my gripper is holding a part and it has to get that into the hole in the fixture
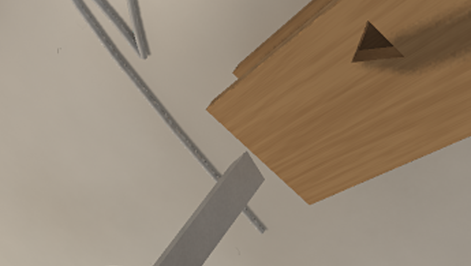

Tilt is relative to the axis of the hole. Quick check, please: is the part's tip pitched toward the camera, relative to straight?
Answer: Yes
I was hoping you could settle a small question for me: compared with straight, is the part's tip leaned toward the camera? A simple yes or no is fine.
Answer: Yes
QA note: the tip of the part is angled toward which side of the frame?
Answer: Right
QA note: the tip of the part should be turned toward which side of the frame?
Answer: Left
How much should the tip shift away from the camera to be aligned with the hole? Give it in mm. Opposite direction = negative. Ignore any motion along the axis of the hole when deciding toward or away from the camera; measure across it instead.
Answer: -28
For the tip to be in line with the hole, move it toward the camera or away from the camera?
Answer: Toward
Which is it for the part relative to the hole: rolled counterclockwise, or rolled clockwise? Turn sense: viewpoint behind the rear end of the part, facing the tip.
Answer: Clockwise
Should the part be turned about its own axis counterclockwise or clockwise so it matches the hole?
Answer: Counterclockwise
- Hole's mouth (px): [374, 47]
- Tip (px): [247, 164]
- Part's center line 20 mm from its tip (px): [209, 215]
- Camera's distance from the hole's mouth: 17.6 cm
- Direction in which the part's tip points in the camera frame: [0.60, -0.73, 0.34]
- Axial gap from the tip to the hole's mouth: 34 mm
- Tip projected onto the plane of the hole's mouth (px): [291, 93]
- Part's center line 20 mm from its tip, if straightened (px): [217, 213]
